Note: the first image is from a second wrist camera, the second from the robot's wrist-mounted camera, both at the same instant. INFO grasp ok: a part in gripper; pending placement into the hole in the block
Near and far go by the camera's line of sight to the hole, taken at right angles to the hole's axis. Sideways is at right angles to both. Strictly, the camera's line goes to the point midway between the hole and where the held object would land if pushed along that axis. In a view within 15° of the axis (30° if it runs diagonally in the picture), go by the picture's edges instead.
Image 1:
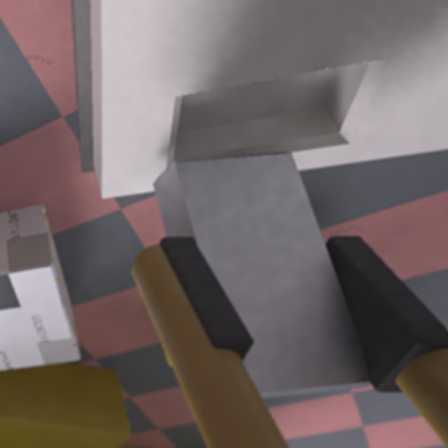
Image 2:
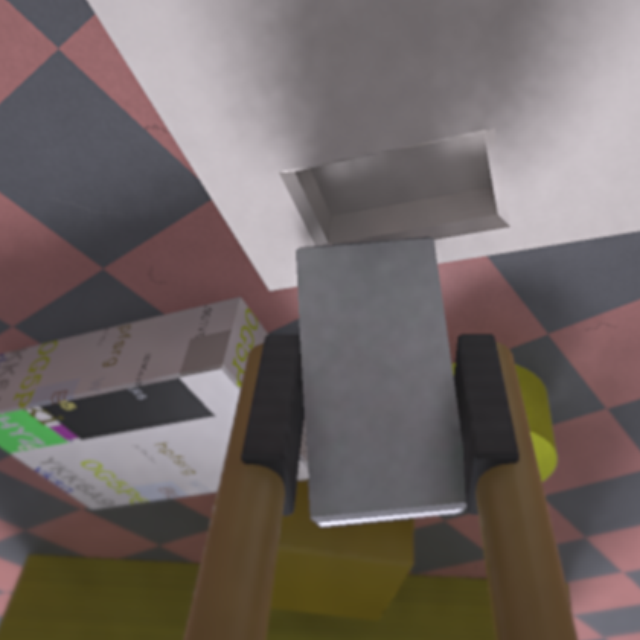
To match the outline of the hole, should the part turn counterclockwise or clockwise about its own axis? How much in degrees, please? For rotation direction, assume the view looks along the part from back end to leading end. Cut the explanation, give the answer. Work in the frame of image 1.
counterclockwise, 15°

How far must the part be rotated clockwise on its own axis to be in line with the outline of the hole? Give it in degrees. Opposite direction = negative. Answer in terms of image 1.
-15

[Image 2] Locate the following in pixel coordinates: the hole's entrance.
(399, 200)

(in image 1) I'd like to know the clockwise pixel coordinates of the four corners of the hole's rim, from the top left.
(184, 101), (375, 68), (343, 139), (175, 164)

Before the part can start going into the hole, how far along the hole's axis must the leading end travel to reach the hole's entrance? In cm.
0.2 cm

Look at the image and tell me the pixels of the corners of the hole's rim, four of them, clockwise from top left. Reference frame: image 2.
(292, 178), (484, 139), (499, 221), (328, 251)

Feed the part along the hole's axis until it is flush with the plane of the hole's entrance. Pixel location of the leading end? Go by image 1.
(214, 155)

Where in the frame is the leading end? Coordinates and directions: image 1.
(218, 165)

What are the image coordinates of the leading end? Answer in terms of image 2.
(364, 251)

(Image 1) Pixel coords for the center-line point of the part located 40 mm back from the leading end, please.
(288, 390)

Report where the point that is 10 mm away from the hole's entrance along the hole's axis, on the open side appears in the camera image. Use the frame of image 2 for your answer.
(398, 249)

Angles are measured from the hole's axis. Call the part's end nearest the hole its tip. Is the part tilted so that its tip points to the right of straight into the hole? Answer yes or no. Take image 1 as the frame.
yes

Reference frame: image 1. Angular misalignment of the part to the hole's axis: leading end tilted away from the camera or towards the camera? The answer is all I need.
towards

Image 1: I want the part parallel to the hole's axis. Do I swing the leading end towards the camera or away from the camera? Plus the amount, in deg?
away, 18°

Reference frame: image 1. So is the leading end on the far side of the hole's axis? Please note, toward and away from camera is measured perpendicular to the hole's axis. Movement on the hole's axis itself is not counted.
yes

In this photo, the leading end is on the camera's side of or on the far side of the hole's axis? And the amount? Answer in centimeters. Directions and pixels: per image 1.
far side, 0.4 cm

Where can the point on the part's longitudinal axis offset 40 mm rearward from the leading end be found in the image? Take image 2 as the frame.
(390, 512)

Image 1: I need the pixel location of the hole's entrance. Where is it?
(266, 120)

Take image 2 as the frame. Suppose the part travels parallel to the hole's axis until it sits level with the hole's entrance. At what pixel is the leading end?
(365, 240)

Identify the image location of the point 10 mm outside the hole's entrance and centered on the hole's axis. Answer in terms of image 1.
(288, 162)

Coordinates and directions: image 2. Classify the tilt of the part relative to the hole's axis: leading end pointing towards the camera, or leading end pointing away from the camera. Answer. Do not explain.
towards

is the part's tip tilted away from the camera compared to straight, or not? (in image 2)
no
